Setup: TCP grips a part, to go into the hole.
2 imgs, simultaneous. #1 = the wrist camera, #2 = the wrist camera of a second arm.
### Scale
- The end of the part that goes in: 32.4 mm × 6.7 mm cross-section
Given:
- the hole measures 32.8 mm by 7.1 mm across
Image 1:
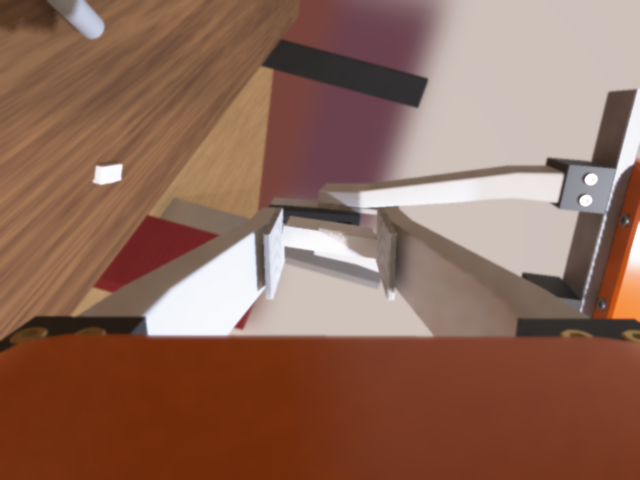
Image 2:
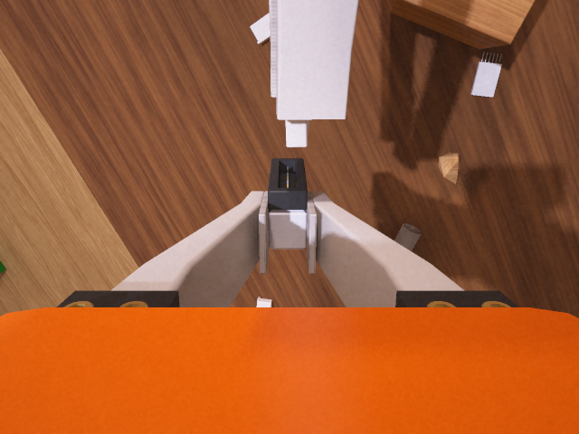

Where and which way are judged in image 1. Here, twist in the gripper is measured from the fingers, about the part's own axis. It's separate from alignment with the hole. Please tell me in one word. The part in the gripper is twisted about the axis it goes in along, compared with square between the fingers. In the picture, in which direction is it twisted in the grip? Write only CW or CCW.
CW
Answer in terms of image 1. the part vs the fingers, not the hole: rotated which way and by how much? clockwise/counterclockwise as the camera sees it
clockwise, 9°
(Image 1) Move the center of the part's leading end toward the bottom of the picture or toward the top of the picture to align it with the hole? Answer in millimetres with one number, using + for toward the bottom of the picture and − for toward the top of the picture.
3.5
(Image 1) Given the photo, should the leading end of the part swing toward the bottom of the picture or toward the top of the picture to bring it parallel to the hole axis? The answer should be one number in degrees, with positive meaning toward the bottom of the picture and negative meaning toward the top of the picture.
2
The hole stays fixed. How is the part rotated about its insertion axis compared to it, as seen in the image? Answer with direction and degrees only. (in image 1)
clockwise 4 degrees
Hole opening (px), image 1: [312, 227]
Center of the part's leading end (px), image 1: [330, 230]
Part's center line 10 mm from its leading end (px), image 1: [330, 238]
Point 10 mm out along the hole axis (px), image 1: [311, 234]
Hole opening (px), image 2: [287, 172]
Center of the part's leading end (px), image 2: [299, 135]
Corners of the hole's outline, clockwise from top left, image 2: [279, 160], [296, 160], [297, 187], [277, 187]
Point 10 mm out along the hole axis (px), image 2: [287, 147]
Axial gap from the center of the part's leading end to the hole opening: 16.4 mm
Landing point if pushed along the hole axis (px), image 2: [298, 179]
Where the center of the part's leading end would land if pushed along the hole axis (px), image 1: [330, 219]
